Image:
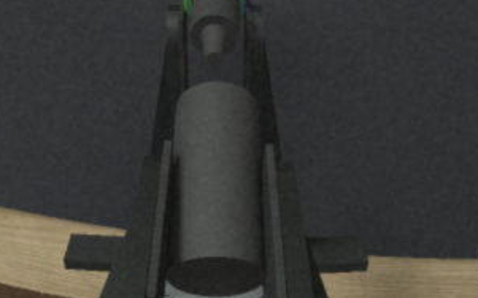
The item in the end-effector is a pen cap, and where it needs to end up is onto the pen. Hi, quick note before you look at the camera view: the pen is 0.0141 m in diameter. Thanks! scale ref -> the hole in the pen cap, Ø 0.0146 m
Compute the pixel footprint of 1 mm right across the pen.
4.1

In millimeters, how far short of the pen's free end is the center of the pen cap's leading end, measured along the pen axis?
23.5 mm

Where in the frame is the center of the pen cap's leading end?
(216, 108)

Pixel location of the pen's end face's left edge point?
(205, 59)

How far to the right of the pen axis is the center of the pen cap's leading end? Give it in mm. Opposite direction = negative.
0.8

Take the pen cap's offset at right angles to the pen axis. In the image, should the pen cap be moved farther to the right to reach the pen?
No

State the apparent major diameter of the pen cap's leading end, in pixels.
81

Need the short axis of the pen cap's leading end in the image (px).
53

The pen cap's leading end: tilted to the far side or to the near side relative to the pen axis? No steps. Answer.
Near side

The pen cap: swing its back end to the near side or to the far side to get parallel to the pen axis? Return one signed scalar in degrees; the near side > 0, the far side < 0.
8

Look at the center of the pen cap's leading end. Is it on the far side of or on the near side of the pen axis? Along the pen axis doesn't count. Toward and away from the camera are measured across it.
Near side

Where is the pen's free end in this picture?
(214, 59)

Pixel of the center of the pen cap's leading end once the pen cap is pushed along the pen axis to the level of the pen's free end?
(217, 44)

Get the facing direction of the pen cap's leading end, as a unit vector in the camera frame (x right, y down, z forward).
[0.01, -0.66, 0.75]

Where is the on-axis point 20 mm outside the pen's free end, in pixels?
(213, 112)

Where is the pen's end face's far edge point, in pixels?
(214, 66)
